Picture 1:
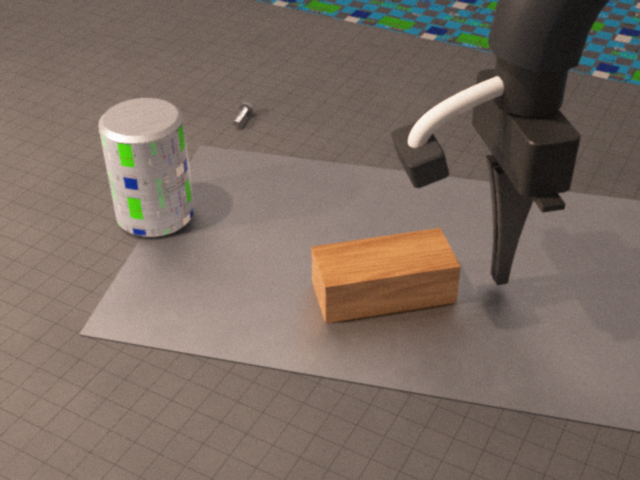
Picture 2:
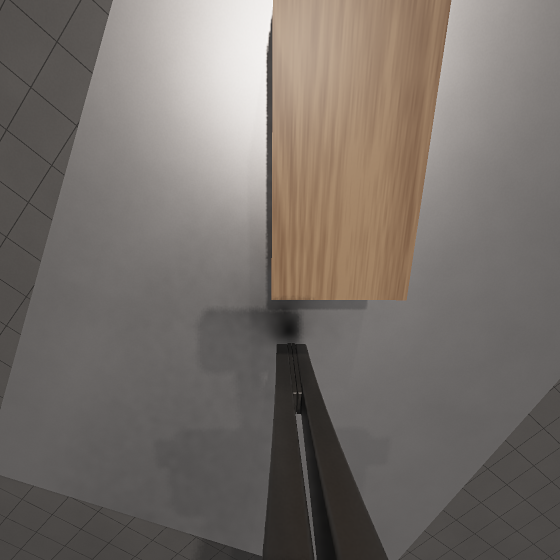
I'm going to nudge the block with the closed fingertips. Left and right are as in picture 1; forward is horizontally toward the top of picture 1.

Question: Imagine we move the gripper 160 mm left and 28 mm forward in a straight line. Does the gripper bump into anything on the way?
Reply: Yes
